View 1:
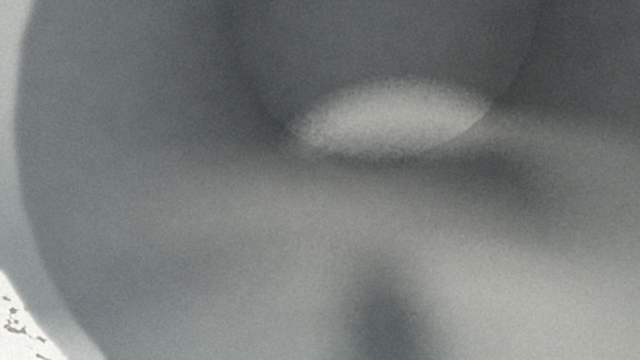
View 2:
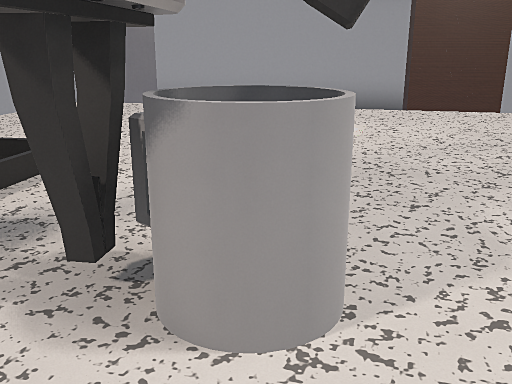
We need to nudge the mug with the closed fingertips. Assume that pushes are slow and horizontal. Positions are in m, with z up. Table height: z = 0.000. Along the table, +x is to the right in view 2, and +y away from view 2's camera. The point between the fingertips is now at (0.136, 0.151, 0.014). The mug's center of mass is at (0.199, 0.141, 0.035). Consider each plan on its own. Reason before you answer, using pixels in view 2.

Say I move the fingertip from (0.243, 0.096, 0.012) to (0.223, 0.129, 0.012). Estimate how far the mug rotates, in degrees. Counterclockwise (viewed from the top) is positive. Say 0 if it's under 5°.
Center of mass: (237, 213)
Path: (370, 326) to (298, 280)
Looking along the push, its line passes 0.013 m right of the center of mass.
Pushing on the right turns it counterclockwise.
Answer: 29

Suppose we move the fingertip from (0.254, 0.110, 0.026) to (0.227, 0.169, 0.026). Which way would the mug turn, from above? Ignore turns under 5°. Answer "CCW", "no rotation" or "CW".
Center of mass: (237, 213)
Path: (396, 268) to (300, 212)
Looking along the push, its line passes 0.037 m right of the center of mass.
Pushing on the right turns it counterclockwise.
Answer: CCW

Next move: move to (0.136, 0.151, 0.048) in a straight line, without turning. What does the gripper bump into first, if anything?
Path of the gripper's tip: (92, 253) to (84, 175)
Height above the table: 0.014 m to 0.048 m
Nothing is in the way.
Answer: Nothing
